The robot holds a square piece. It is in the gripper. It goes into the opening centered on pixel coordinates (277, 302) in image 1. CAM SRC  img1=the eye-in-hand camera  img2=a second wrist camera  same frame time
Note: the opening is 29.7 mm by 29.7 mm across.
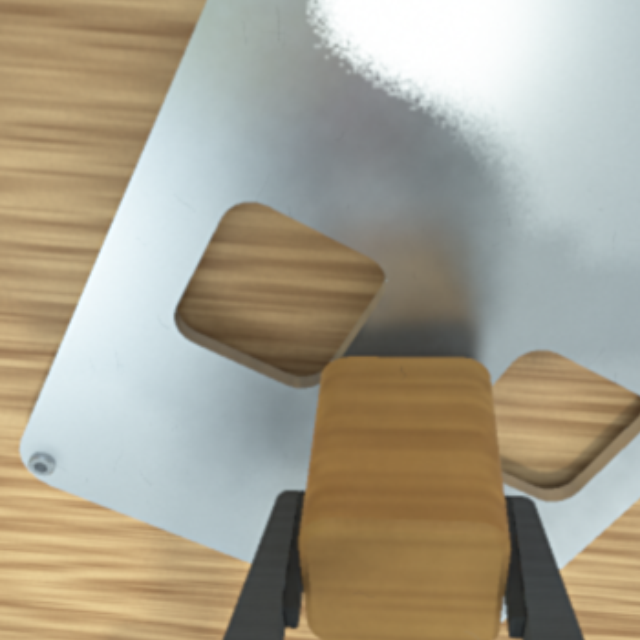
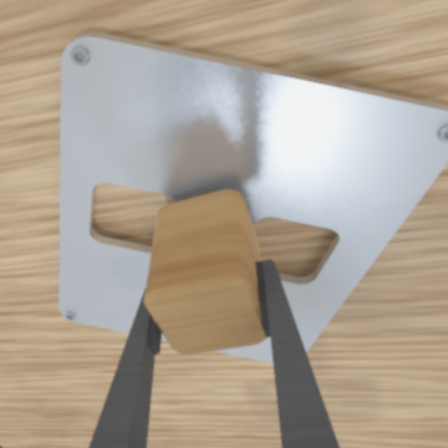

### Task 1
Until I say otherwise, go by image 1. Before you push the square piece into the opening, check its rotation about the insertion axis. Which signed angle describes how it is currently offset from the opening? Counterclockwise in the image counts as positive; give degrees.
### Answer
+32°

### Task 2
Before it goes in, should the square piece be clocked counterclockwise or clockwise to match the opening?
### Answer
clockwise

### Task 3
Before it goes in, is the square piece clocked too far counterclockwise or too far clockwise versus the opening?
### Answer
counterclockwise

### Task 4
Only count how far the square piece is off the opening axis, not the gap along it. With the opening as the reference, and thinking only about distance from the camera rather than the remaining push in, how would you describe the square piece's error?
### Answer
Further from the camera than the target

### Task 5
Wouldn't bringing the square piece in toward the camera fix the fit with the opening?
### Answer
Yes

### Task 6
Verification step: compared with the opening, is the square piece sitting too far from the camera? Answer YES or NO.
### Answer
YES

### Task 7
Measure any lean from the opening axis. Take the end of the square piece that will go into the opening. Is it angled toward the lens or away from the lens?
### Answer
Toward the lens

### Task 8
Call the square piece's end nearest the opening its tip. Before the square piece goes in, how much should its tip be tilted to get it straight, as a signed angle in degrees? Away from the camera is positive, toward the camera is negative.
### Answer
+2°

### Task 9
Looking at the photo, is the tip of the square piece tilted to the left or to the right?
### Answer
To the right.

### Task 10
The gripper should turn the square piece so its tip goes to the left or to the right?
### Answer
So the tip goes to the left.

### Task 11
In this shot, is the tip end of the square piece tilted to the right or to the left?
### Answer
It's tilted to the right.

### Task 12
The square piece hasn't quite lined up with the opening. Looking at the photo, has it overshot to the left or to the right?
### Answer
It has overshot to the right.

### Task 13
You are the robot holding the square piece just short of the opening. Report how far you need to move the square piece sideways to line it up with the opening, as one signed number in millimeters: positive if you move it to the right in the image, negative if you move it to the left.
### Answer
-22.5 mm
